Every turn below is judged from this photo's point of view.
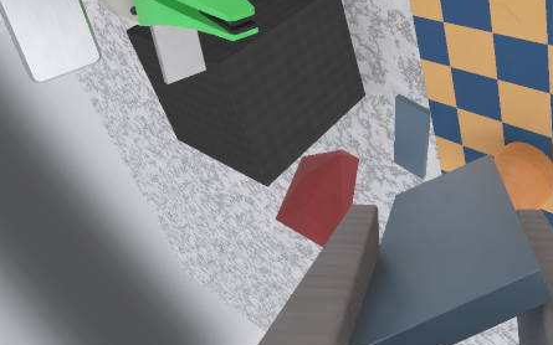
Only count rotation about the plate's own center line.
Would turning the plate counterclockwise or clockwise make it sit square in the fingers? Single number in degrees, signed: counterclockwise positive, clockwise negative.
-24
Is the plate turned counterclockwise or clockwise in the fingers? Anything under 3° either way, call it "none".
counterclockwise
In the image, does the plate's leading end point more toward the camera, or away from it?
away
